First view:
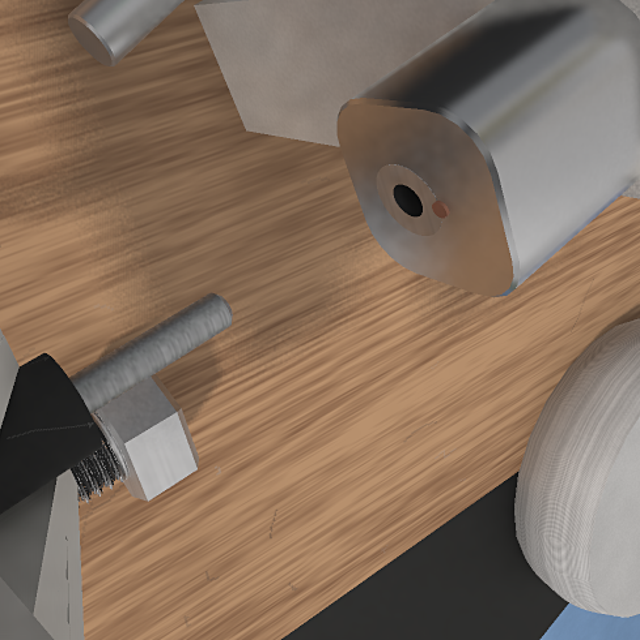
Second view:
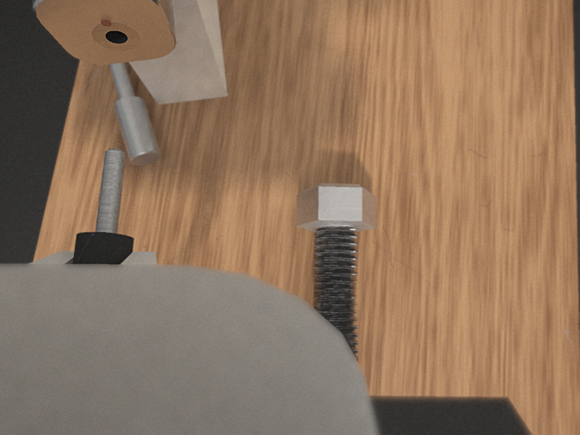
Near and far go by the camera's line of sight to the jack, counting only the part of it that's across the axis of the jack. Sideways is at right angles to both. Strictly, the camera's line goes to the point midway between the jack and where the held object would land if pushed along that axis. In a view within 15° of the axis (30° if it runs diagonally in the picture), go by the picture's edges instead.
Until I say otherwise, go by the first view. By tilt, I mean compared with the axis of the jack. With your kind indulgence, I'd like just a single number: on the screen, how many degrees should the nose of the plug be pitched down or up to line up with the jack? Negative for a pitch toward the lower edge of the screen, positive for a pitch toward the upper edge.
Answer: +5°
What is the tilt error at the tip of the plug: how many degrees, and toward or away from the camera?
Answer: 7° away from the camera
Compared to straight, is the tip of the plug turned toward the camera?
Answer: No
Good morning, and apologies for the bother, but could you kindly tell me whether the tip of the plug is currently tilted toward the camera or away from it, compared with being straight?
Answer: Away
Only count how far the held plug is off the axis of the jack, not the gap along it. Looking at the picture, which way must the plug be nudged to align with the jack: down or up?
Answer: Down
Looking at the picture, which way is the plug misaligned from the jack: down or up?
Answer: Up
